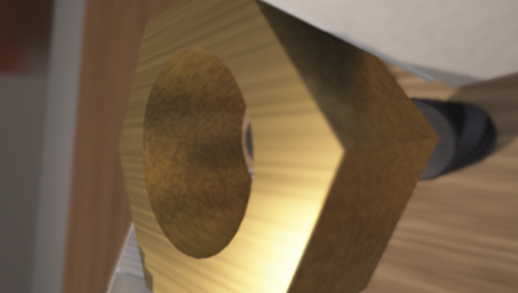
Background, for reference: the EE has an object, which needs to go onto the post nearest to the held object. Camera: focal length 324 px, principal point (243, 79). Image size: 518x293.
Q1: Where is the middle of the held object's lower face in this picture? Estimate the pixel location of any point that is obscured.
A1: (292, 138)

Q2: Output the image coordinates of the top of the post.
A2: (410, 139)

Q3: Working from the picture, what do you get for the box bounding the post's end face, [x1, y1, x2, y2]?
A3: [373, 100, 454, 179]

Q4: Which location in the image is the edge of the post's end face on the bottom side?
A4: (418, 179)

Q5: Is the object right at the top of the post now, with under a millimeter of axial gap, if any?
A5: No

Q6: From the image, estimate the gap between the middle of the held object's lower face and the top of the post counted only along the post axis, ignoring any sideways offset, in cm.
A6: 5.43

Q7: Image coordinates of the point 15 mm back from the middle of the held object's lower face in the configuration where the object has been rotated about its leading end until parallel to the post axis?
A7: (219, 144)

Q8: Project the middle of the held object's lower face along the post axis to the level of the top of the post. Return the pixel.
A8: (420, 128)

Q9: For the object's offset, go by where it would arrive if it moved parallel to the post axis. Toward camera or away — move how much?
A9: 3.2 mm away from the camera.

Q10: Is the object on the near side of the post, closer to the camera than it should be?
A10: Yes
